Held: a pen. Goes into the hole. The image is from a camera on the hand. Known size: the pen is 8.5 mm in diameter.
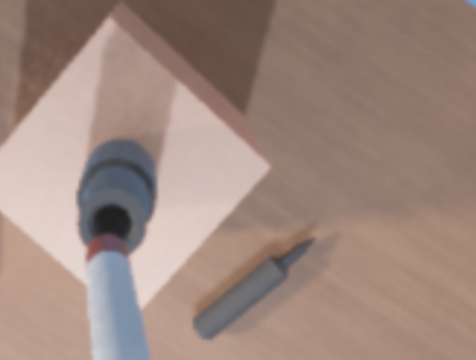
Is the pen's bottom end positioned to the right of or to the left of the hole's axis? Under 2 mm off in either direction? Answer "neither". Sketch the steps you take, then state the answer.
Leading end at [106, 255], hole at [112, 224]
Gap along the axis ≈ 42.3 mm
Pushed straight in, it lands at [113, 211]
Its miss has a component of 1.7 px right
Scale that way ≈ 4.47 px/mm
Offset = 1.7 / 4.47 = 0.4 mm
Answer: neither

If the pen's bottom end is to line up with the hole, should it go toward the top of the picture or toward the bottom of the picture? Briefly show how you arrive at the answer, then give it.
Leading end at [106, 255], hole at [112, 224]
Gap along the axis ≈ 42.3 mm
Pushed straight in, it lands at [113, 211]
Its miss has a component of 13.1 px toward the top of the picture
Scale that way ≈ 4.46 px/mm
Offset = 13.1 / 4.46 = 2.9 mm
Answer: Down

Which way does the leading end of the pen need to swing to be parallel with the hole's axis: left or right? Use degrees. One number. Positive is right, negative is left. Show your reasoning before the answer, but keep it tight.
Leading end at [106, 255]
50 mm back along its center line: [118, 336]
If it were straight, that would be at [95, 328]
The difference has a component of 23.4 px right
At about 6.43 px/mm, that's 23.4 / 6.43 = 3.6 mm
Its tail end leans asin(3.6 / 50) = 4° that way, so its leading end points left
Answer: 4

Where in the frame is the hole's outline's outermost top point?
[112, 204]

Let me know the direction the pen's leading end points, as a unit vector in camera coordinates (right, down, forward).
[-0.05, -0.39, 0.92]

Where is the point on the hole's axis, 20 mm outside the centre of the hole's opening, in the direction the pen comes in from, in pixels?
[109, 244]

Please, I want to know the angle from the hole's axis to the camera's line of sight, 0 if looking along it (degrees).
12
